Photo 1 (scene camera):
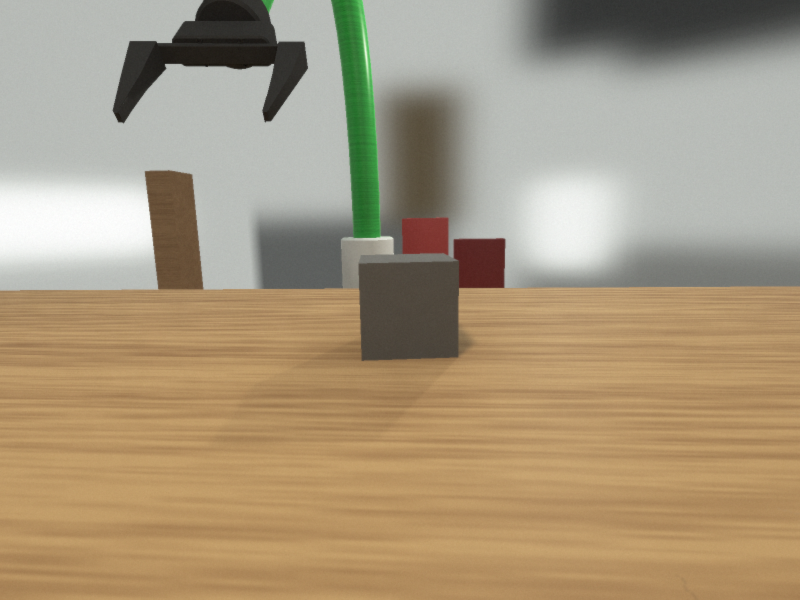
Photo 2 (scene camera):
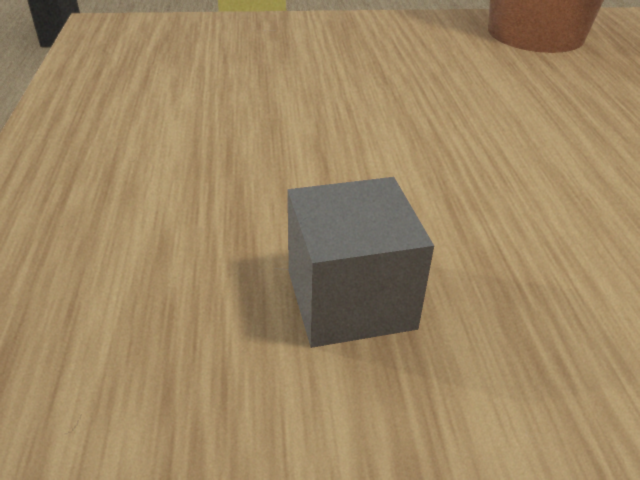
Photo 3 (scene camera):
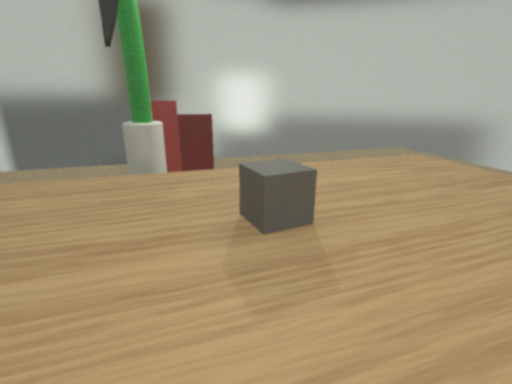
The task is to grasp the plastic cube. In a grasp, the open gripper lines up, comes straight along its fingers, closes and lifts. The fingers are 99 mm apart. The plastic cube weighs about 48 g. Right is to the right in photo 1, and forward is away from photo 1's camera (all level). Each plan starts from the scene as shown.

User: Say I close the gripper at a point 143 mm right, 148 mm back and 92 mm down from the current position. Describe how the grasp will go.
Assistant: It's held firmly, and lifts cleanly.

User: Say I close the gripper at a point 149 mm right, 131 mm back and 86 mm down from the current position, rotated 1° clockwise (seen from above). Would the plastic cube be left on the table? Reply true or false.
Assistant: true

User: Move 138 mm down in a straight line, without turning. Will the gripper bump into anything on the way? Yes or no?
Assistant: Yes

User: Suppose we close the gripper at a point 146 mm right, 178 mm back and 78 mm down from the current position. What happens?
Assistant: The fingers miss it, and close on air.

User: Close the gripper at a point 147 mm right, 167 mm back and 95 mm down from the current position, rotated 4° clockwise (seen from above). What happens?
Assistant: It's held firmly, and lifts cleanly.

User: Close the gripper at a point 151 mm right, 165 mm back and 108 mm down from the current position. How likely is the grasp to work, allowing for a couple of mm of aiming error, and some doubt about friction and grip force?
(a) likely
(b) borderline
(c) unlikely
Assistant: a

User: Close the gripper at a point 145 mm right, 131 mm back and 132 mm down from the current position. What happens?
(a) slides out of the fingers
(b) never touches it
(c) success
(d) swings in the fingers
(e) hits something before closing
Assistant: e
